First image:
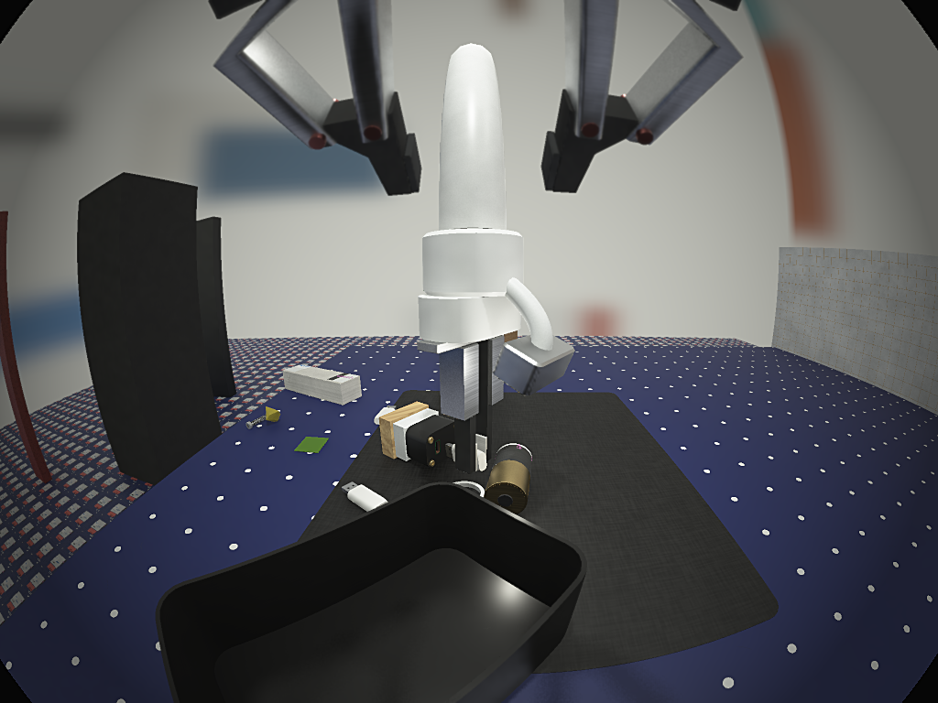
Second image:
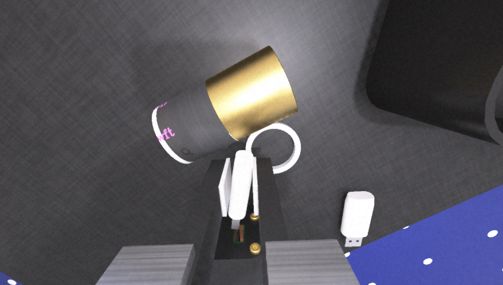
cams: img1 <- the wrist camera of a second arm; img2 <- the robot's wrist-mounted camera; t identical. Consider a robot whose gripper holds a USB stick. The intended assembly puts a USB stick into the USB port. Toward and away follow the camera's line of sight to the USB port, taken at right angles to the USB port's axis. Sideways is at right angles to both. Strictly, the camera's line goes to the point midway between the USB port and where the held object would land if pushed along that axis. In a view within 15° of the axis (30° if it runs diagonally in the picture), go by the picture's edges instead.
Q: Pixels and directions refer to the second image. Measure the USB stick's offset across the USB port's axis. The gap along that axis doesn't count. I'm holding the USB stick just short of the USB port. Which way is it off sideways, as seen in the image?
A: Left.

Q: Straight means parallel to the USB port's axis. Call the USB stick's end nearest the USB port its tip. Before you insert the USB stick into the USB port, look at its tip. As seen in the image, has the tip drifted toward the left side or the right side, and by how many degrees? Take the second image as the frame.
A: The left side, 9 degrees

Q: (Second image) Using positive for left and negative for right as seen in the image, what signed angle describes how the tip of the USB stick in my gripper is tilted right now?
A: 9°

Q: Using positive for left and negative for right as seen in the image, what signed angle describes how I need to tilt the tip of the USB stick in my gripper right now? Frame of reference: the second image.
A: -9°

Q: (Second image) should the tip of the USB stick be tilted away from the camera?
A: no
